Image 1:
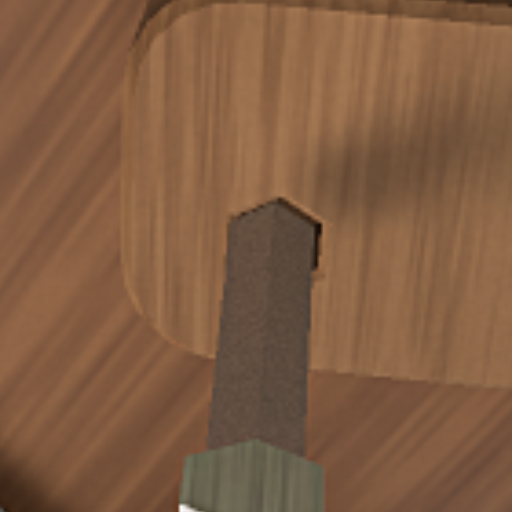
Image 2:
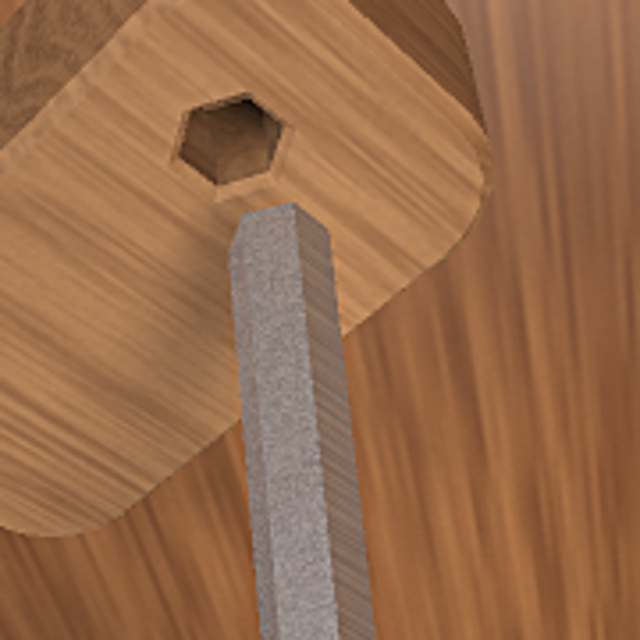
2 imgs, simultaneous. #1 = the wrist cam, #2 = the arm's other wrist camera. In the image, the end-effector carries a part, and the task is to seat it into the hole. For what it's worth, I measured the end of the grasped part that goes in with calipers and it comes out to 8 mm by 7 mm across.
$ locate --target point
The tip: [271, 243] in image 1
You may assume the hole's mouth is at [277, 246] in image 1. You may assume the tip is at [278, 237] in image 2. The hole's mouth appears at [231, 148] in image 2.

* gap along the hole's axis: 7.0 mm
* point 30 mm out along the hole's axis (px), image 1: [242, 437]
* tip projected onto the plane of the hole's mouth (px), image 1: [278, 204]
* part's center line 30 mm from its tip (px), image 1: [255, 445]
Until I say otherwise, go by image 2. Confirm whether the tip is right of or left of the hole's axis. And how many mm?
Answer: right, 2.5 mm
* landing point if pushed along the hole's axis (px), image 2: [268, 174]
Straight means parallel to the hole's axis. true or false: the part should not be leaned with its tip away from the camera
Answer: false
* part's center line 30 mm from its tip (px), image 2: [309, 552]
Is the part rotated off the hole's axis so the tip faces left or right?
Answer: right
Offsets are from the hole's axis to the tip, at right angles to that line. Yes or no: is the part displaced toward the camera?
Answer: No
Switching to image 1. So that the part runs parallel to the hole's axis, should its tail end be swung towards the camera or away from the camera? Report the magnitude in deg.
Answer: away, 0.5°
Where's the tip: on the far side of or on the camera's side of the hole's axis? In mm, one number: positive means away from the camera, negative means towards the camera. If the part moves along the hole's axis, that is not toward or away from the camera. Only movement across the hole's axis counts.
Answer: -3.9
